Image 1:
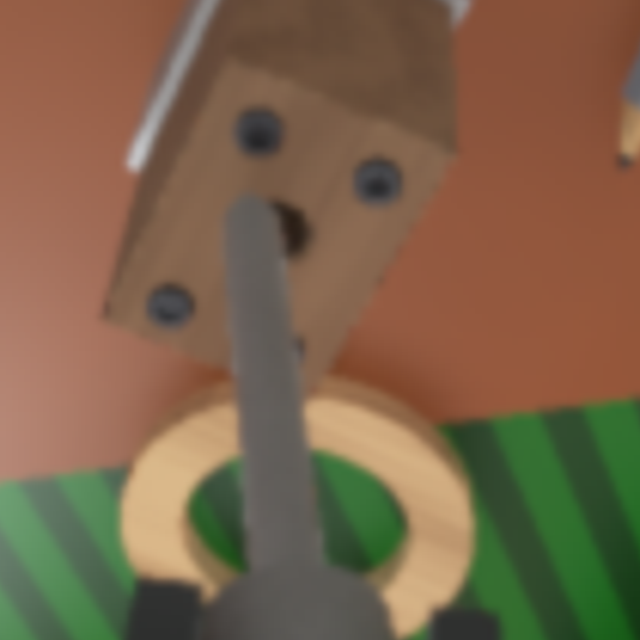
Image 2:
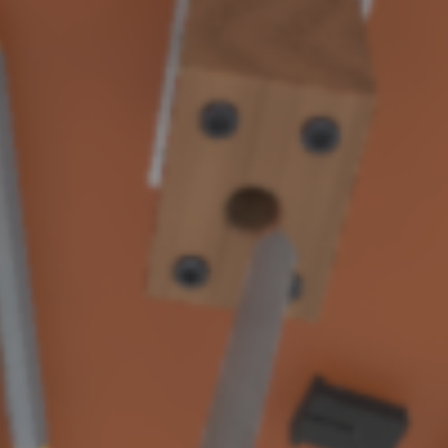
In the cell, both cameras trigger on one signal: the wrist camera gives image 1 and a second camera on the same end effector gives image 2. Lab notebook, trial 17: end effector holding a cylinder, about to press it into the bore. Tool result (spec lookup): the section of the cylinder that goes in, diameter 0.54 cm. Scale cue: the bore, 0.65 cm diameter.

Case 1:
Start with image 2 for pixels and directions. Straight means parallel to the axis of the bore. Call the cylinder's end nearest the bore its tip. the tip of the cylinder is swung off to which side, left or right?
right
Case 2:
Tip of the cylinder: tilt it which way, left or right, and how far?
8° to the left
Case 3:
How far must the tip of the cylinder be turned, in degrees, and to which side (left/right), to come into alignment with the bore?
8 degrees, left
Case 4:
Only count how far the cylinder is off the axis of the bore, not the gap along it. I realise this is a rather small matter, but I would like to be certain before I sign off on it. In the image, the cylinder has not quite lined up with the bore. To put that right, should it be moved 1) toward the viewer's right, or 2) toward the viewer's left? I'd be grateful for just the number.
2
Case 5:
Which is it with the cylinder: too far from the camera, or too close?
Too far from the camera, 3 mm.
